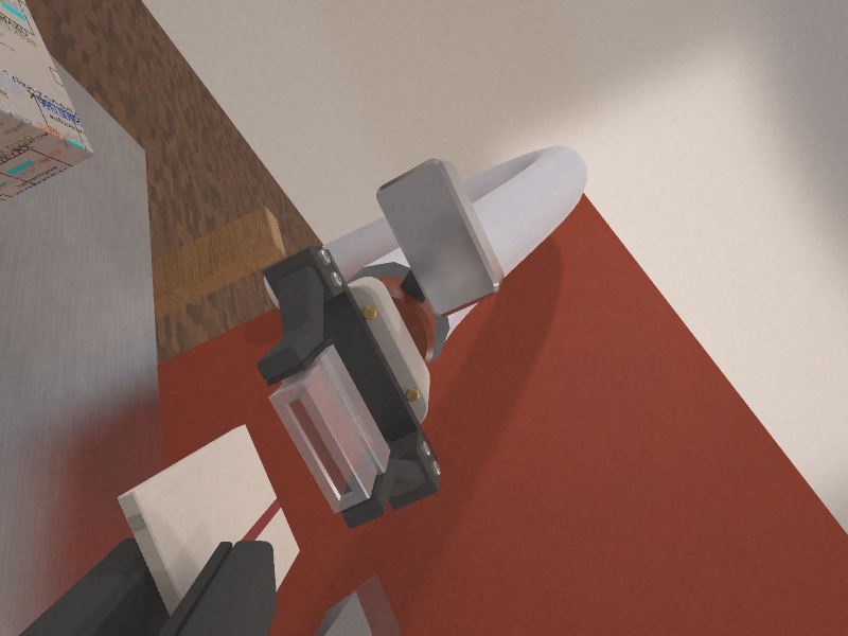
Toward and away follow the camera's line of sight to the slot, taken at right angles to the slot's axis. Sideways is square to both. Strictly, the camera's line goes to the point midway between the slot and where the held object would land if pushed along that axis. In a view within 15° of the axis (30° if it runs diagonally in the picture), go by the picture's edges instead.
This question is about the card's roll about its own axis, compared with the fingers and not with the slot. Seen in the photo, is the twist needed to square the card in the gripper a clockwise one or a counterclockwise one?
It's a clockwise twist.
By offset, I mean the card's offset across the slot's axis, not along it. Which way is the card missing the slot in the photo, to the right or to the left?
It's missing it to the left.
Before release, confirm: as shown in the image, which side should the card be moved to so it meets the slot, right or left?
Right
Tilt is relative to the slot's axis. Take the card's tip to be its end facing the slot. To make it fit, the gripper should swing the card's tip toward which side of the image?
Left
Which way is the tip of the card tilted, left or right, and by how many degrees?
Right, 4 degrees
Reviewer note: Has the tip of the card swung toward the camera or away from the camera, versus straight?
The tip has swung 7° away from the camera.
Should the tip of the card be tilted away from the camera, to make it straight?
No
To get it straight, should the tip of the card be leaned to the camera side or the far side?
Lean it 7° to the camera side.
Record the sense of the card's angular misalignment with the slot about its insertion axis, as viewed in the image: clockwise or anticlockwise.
clockwise
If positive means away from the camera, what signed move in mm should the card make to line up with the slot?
+2 mm
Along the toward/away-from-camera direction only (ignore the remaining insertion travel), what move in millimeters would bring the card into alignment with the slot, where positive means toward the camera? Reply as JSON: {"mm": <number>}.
{"mm": -2}
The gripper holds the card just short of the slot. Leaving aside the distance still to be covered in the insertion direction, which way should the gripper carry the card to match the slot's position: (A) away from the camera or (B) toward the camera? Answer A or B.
A
